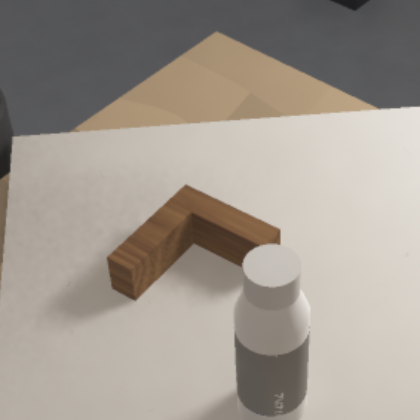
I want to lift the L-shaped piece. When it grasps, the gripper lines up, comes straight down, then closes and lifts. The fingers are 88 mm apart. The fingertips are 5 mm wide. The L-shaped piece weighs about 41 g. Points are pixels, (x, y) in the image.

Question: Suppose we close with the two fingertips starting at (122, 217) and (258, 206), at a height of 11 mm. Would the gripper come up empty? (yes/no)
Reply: yes
